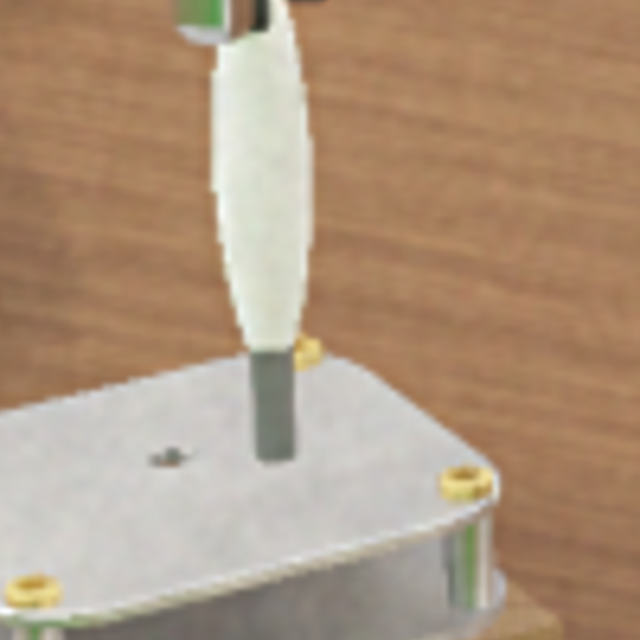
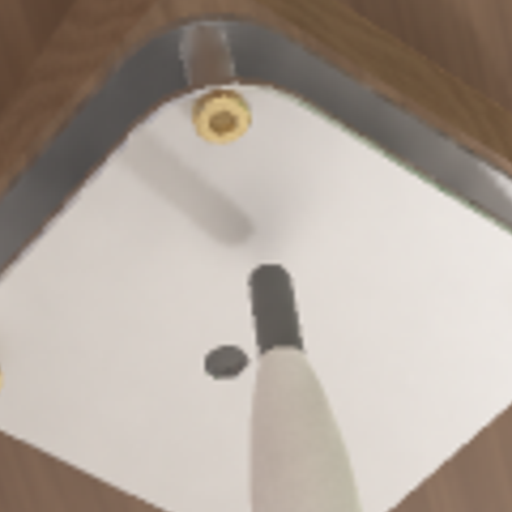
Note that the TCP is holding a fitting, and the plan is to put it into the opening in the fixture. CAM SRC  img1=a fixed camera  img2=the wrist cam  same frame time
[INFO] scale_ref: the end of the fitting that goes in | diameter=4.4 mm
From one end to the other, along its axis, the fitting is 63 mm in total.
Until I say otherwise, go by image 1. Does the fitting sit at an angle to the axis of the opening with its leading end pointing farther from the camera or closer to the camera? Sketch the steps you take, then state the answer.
Leading end at (276, 456)
30 mm back along its center line: (262, 161)
If it were straight, that would be at (252, 167)
The difference has a component of 5.7 px farther from the camera
At about 3.5 px/mm, that's 5.7 / 3.5 = 1.6 mm
Its back end leans asin(1.6 / 30) = 3° that way, so its leading end points closer to the camera
So: closer
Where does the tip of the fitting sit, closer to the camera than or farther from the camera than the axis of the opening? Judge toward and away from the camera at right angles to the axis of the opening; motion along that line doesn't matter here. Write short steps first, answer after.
Image 1: leading end at (276, 456), opening at (170, 457)
Image 2: leading end at (269, 279), opening at (226, 363)
Let g be the gap along the axis, d the offset away from image 1's camera, and s the offset to the right in image 1
s ≈ 10.7 mm
In image 1 it looks -0.9 mm out along the axis: 0.93 g + 0.38 d = -0.9
In image 2 it looks 6.0 mm across the axis (right is positive): -0.94 d - 0.35 s = 6.0
Solving: g = 3.3 mm, d = -10.4 mm
So: closer
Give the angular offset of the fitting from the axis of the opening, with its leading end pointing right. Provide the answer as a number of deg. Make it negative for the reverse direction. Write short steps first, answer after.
Leading end at (276, 456)
30 mm back along its center line: (262, 161)
If it were straight, that would be at (252, 167)
The difference has a component of 10.2 px right
At about 10.23 px/mm, that's 10.2 / 10.23 = 1.0 mm
Its back end leans asin(1.0 / 30) = 2° that way, so its leading end points left
So: -2
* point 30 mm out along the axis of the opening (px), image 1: (144, 174)
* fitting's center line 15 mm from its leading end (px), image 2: (287, 391)
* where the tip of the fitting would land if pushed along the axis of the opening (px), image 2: (263, 256)
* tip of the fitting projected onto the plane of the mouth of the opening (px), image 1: (278, 487)
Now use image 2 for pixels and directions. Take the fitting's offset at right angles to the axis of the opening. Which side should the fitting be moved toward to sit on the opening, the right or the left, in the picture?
left
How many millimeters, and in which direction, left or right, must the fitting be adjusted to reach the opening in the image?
6.4 mm, left
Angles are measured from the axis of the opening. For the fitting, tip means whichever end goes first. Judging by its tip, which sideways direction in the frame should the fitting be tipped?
Left
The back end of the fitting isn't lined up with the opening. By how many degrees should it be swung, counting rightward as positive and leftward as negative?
+4°
